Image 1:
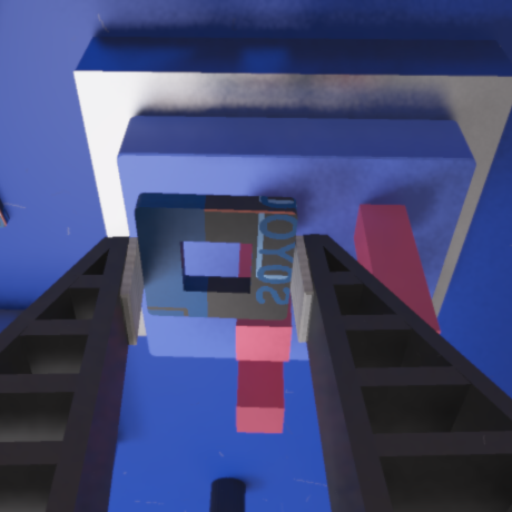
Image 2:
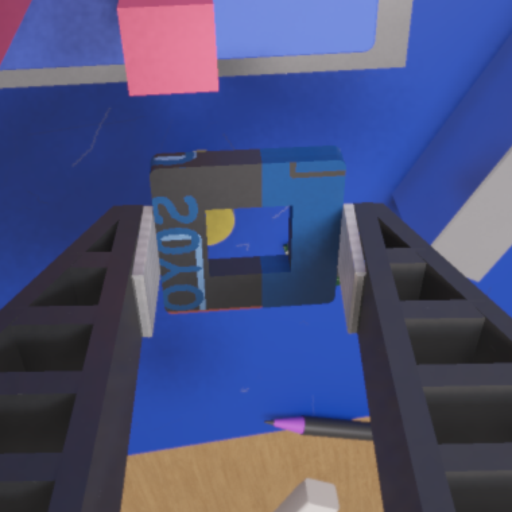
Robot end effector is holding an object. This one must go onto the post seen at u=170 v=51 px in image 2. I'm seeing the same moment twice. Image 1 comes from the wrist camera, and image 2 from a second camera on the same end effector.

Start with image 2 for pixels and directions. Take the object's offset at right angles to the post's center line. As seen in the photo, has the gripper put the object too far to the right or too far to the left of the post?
It has put it too far to the right.
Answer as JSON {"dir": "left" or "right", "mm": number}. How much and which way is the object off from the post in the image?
{"dir": "right", "mm": 10.3}
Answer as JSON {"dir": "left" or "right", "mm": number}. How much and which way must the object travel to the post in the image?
{"dir": "left", "mm": 10.3}
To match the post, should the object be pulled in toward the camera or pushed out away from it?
Pulled in
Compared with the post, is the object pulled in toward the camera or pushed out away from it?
Pushed out
